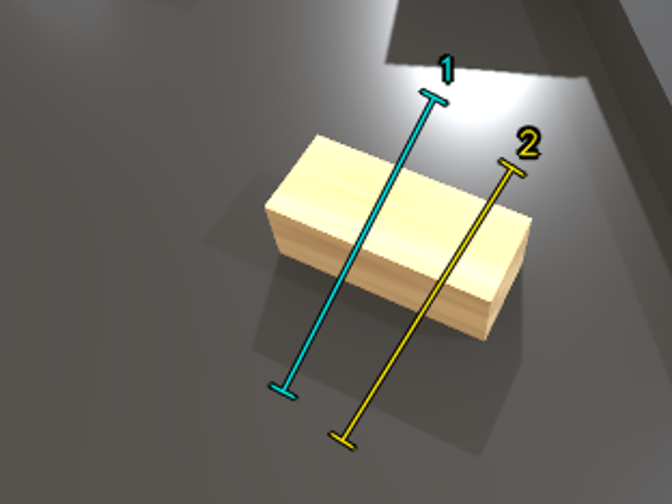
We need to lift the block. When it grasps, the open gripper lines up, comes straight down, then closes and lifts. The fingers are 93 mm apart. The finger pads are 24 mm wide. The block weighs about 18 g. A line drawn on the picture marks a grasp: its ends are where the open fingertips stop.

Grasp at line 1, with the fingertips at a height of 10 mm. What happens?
It's held firmly, and lifts cleanly.
